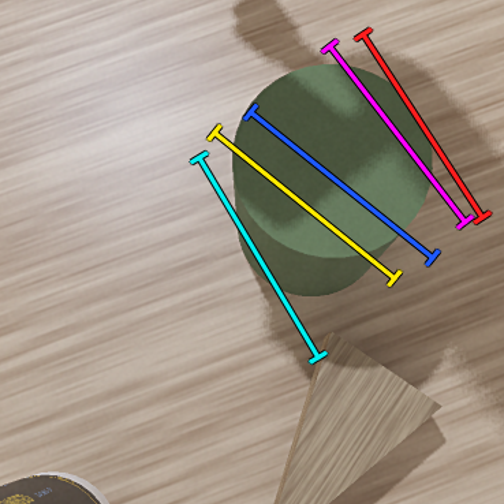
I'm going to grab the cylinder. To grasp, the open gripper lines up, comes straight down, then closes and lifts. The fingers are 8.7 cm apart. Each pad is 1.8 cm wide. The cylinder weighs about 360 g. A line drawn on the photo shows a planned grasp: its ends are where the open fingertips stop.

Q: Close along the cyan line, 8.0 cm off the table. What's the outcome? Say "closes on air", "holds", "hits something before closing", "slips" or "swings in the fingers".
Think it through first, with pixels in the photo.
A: Open fingertips: [199, 157] and [318, 357]
Way in: clear.
The fingers overlap it by 2.7 cm from their tips.
They meet a corner or a slope.
That's too steep for friction to hold.
Answer: slips
